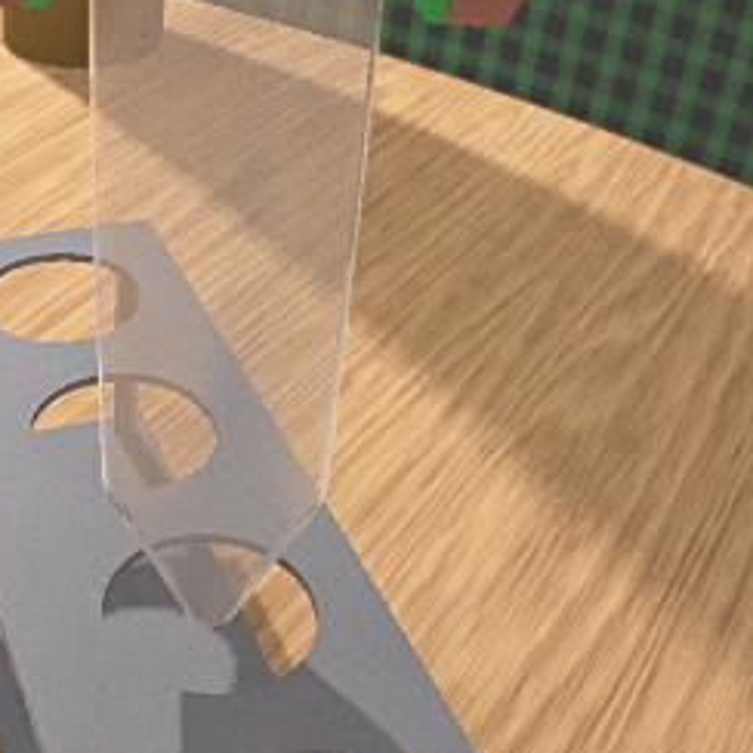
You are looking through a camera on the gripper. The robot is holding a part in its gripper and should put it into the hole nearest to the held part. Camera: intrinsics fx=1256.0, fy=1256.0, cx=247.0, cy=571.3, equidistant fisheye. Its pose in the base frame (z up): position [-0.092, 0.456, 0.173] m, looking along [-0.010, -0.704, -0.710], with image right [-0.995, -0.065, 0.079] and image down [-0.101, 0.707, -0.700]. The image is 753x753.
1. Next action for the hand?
It's lined up and straight, so slide it straight in.

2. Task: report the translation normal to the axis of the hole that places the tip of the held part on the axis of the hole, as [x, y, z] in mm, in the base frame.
[0.0, 0.1, 0.0]

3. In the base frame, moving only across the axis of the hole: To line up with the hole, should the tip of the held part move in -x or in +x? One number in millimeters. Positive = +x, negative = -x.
0

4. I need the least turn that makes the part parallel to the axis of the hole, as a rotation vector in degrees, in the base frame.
[0, -2, 0]

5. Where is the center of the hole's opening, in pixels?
[209, 609]

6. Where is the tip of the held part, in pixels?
[210, 607]

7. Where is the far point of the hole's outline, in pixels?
[216, 534]

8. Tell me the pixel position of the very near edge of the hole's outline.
[202, 693]

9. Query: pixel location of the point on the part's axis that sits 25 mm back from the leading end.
[215, 464]

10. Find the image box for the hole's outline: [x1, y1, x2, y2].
[102, 534, 317, 693]

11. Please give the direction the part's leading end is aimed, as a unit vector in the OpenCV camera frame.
[-0.05, 0.70, 0.71]

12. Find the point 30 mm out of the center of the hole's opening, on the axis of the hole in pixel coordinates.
[224, 433]

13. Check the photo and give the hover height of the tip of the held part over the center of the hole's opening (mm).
0 mm

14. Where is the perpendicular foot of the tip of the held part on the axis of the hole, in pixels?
[210, 608]
